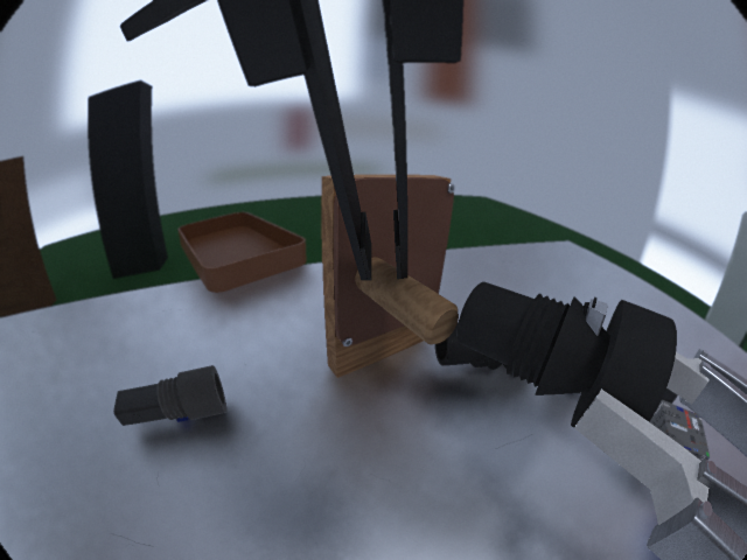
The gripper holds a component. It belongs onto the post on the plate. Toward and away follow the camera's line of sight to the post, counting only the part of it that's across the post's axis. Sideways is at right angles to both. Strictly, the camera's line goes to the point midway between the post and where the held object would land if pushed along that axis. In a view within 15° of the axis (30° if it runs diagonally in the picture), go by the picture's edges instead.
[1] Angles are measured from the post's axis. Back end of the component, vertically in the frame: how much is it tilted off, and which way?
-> 10°, up

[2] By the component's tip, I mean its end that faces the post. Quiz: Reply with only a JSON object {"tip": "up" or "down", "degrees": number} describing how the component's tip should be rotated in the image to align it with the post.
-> {"tip": "up", "degrees": 10}

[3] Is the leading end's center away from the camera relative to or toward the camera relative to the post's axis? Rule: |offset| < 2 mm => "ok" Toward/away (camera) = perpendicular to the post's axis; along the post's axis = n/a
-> Away

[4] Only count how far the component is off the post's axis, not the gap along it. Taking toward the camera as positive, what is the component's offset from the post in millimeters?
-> -8.2 mm

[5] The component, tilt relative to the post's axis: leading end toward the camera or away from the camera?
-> Toward

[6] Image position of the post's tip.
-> (445, 326)

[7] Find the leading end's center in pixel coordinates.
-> (474, 313)

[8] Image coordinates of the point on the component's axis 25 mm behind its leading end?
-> (526, 334)

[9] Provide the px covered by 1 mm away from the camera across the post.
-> 1.2

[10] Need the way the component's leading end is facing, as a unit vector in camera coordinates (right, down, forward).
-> [-0.70, -0.30, 0.65]

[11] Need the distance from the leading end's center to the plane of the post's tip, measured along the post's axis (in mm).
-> 4.0 mm

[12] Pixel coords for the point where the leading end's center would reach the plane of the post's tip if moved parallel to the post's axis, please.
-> (467, 309)

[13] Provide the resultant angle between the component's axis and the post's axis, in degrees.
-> 11°
